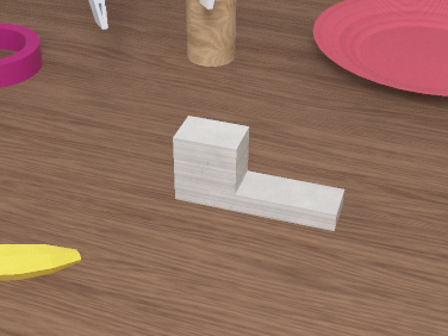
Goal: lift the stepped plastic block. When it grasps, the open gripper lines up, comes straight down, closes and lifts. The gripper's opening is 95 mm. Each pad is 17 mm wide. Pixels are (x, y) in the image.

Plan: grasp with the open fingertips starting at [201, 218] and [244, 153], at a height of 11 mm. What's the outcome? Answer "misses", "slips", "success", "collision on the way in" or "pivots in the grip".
success
